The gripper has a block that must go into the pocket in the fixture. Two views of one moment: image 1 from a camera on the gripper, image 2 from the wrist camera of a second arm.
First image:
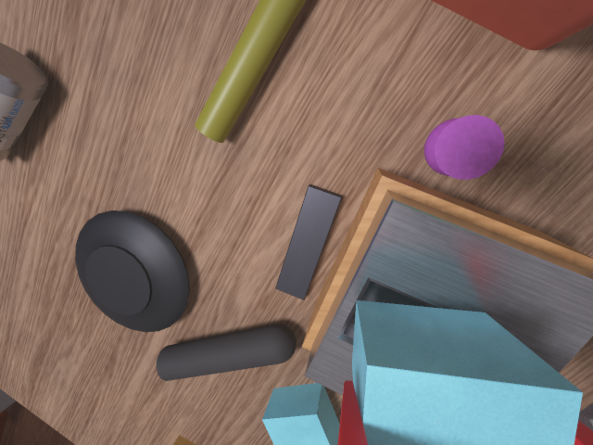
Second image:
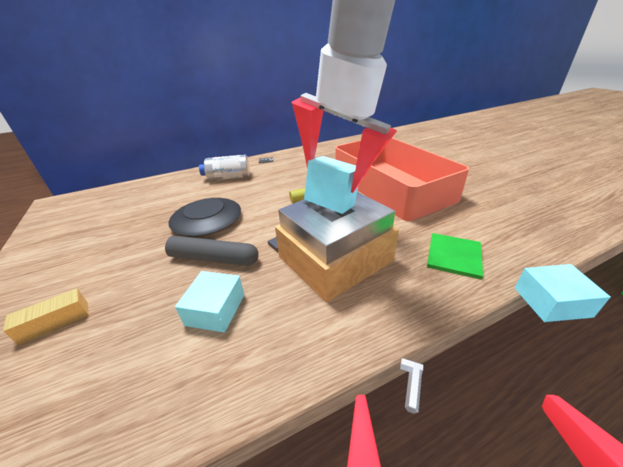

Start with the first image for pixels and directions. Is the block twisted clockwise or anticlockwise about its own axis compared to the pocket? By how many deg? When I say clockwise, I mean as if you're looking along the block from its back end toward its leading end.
19.7° anticlockwise

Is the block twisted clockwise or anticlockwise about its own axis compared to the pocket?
anticlockwise

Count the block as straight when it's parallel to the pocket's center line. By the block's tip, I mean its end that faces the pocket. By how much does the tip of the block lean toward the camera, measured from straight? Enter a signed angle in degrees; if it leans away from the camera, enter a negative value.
-7.7°

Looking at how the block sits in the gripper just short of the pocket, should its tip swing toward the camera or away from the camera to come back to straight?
Its tip should swing 7.7° toward the camera.

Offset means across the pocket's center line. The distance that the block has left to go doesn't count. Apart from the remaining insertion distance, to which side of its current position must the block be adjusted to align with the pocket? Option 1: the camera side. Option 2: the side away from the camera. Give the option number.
2

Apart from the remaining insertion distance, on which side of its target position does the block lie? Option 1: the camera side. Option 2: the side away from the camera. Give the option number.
1

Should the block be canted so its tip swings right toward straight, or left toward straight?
Right

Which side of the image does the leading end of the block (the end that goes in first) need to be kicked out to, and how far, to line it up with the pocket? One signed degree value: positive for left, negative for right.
-7.2°

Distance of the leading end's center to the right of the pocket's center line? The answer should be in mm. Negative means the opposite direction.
1.0

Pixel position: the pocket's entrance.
[411, 336]

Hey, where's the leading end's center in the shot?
[415, 339]

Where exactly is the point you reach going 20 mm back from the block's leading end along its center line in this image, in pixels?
[431, 370]

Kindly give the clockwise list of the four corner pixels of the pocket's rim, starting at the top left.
[370, 282], [490, 335], [451, 387], [342, 336]

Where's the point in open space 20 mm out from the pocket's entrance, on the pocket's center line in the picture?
[420, 371]

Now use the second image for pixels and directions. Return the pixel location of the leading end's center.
[329, 202]

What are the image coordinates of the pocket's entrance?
[328, 206]

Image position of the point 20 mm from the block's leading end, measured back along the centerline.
[331, 186]

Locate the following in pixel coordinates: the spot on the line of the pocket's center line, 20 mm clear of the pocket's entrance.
[327, 190]

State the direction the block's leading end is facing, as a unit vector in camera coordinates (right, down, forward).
[-0.11, 0.86, 0.50]

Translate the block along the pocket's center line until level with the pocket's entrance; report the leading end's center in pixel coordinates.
[329, 206]

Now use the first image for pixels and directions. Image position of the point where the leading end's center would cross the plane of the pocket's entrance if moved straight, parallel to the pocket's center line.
[413, 332]
